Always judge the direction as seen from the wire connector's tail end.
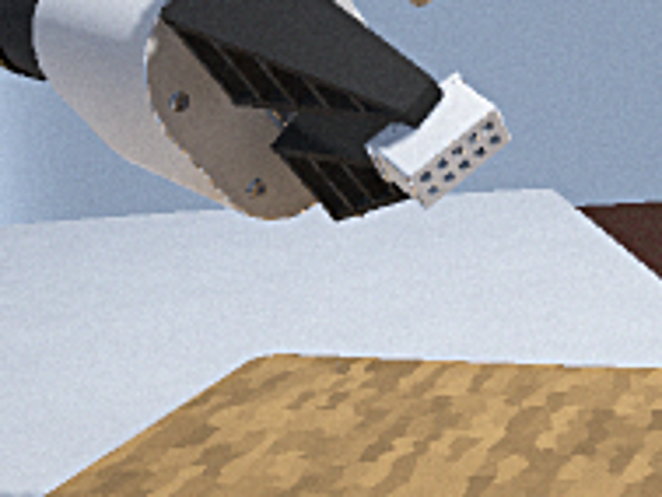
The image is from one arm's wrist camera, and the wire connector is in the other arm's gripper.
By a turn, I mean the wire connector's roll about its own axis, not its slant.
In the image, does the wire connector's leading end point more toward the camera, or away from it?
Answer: toward
